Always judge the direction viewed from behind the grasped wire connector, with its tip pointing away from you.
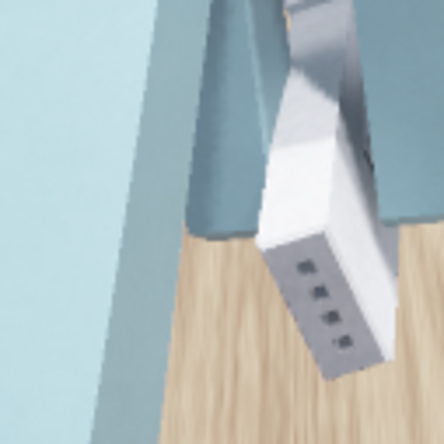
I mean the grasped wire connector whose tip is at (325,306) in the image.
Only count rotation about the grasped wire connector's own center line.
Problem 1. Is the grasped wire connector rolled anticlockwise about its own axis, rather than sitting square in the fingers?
No
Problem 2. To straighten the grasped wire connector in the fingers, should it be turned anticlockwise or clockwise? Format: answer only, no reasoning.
Anticlockwise
